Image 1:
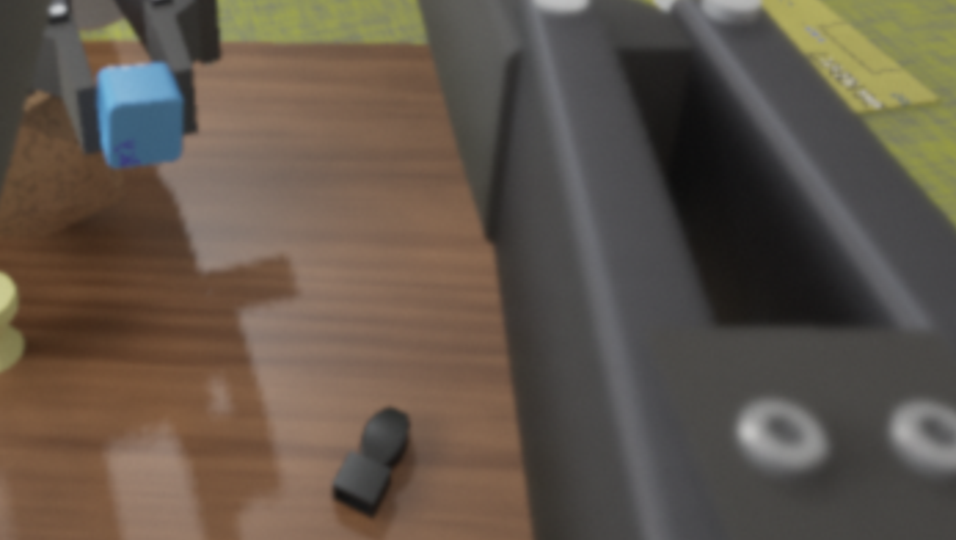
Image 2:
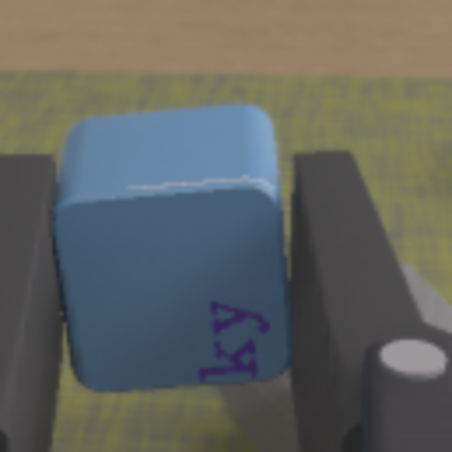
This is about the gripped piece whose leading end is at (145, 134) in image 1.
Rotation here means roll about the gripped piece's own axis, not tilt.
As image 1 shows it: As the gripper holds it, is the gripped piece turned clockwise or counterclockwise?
clockwise

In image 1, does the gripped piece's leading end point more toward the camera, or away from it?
toward
